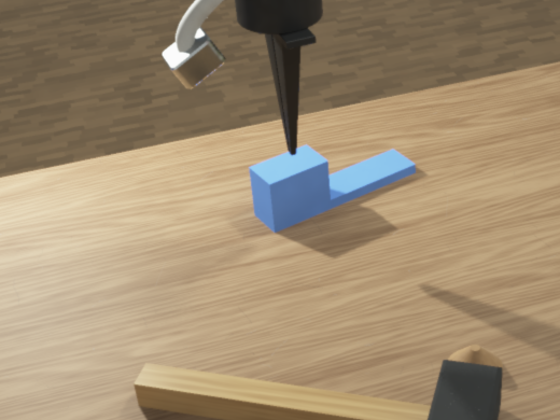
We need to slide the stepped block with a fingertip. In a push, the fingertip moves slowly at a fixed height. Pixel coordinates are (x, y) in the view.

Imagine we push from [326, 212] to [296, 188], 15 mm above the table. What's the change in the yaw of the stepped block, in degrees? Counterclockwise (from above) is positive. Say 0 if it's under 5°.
-20
